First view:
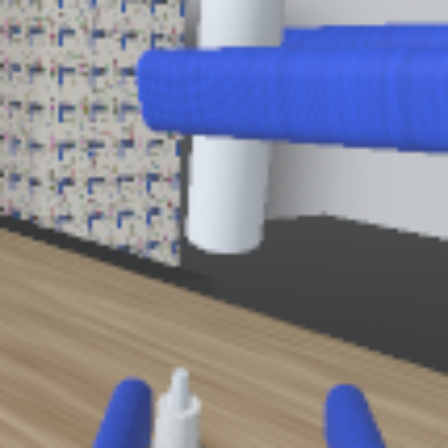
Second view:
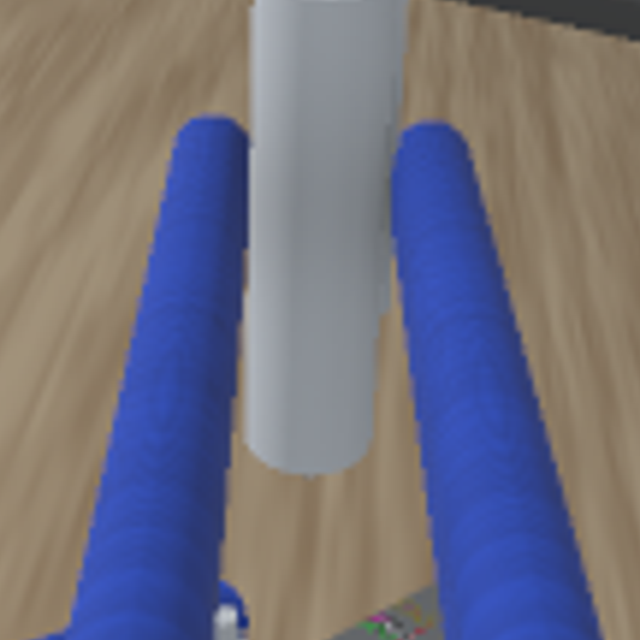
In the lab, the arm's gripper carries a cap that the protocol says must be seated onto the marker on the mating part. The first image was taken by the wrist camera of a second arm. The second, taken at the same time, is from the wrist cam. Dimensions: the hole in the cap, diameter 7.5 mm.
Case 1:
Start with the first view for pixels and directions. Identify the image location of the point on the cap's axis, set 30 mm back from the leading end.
(242, 12)
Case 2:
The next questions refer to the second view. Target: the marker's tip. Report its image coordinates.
(224, 615)
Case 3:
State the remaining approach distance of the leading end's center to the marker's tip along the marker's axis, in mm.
19.0 mm
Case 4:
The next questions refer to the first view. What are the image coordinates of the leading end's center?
(223, 237)
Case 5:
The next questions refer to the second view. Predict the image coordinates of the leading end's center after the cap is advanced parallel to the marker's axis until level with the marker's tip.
(301, 614)
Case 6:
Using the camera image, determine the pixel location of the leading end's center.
(308, 434)
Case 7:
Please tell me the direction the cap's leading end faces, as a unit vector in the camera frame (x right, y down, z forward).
[-0.03, 0.89, 0.45]
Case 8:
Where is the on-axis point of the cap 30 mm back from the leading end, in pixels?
(320, 107)
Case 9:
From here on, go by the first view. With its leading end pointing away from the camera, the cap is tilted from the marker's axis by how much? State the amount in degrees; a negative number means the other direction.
0
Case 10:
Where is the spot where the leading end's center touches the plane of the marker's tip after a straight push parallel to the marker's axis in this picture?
(213, 356)
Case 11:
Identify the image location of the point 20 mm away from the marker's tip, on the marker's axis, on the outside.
(189, 243)
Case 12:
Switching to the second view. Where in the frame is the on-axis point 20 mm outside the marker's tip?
(227, 424)
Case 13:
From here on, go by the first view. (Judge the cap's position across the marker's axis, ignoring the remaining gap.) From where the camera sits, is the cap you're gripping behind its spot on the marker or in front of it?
Behind
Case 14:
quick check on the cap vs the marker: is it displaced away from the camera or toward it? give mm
away from the camera, 4.5 mm
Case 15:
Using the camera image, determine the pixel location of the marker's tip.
(180, 372)
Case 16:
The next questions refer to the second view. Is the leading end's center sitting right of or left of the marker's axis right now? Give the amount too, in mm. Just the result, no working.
Right, 6.3 mm
